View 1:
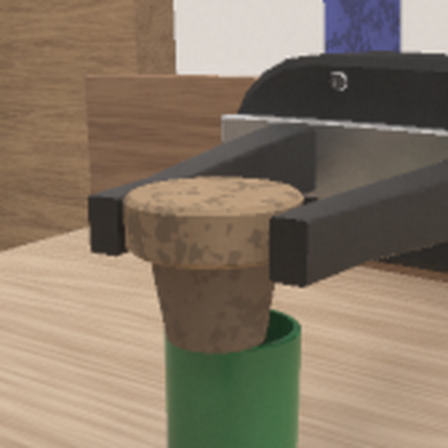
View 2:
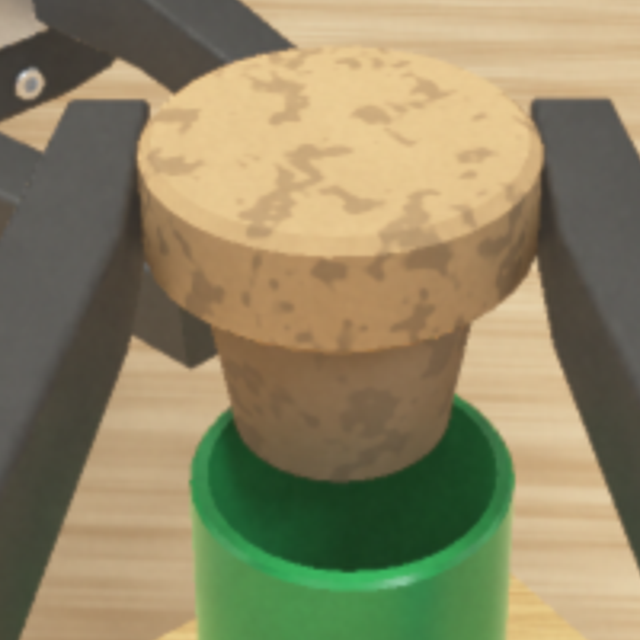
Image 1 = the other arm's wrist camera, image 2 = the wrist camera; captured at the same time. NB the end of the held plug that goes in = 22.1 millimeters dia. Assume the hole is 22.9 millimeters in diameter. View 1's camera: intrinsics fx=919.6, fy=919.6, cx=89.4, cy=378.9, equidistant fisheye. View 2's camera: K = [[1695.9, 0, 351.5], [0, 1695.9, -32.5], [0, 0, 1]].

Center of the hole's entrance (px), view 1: (232, 325)
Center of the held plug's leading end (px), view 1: (215, 335)
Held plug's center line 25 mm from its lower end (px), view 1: (213, 198)
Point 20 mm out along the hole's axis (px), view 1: (231, 219)
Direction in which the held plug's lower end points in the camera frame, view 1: [0.06, 0.92, 0.38]
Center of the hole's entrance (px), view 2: (352, 465)
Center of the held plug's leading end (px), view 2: (341, 407)
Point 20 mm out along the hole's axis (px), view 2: (352, 253)
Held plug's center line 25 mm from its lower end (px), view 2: (340, 145)
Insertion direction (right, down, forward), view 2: [0.00, 0.91, 0.41]
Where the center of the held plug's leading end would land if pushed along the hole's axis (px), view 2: (341, 409)
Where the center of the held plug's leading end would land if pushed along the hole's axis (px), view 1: (215, 336)
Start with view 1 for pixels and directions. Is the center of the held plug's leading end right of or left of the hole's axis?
Left
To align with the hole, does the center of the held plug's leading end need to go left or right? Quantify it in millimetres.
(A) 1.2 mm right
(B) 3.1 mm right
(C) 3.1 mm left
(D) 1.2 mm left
B
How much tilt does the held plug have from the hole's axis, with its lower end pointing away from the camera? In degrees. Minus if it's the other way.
0
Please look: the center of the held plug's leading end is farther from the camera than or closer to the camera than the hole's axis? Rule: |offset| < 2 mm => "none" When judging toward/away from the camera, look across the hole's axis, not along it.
Closer
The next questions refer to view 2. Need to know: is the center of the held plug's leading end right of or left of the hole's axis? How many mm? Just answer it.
Left, 0.8 mm
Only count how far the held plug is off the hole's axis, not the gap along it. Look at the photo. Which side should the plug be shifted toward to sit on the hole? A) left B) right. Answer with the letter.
B
